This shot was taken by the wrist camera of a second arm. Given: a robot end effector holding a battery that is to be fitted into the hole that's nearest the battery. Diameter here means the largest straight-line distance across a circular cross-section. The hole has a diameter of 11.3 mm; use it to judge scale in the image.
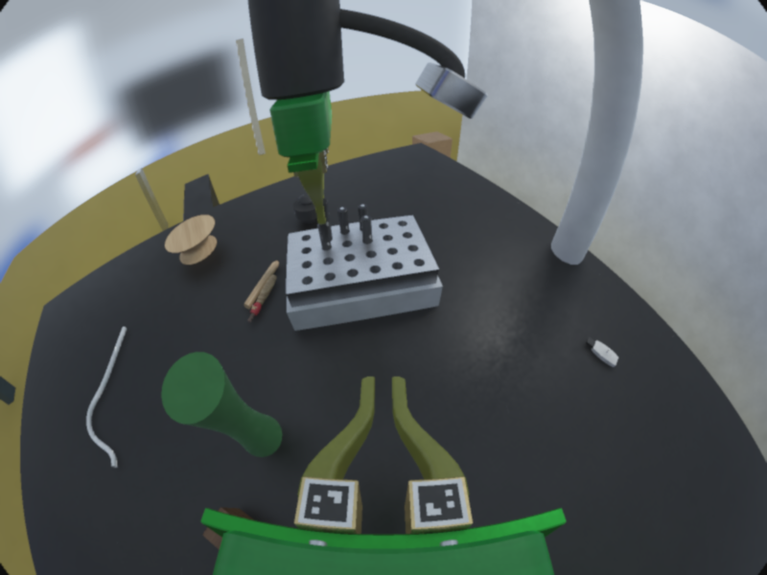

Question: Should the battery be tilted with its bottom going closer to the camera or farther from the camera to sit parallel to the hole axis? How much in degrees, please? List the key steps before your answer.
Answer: If it were straight, the battery would be seen about 52° from end-on
It's seen about 48° from end-on
Its top leans 52 - 48 = 4° closer to the camera, so its bottom points farther from the camera
=> 4° closer
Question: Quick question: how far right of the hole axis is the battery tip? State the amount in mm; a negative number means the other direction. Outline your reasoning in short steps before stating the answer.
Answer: Bottom at [327, 239], hole at [328, 261]
Gap along the axis ≈ 28.2 mm
Pushed straight in, it lands at [331, 260]
Its miss has a component of 3.1 px right
Scale that way ≈ 0.99 px/mm
Offset = 3.1 / 0.99 = 3.1 mm
=> 3.1
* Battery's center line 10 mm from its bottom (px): [325, 231]
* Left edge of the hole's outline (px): [322, 262]
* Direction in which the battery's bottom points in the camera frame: [-0.01, 0.61, 0.80]
